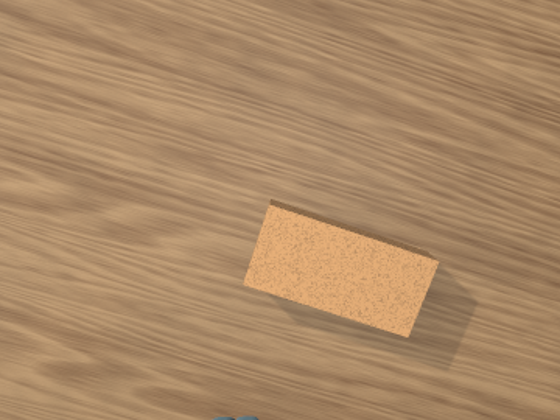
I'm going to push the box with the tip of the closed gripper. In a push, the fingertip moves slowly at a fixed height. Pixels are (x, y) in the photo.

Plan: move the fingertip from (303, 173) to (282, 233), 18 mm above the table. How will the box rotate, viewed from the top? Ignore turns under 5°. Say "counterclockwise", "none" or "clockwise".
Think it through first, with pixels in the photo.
In the photo, it goes mostly down.
The center of mass is at (338, 267).
The push's line passes left of the center of mass.
Pushing down, left of the center of mass, turns it counterclockwise.
Answer: counterclockwise
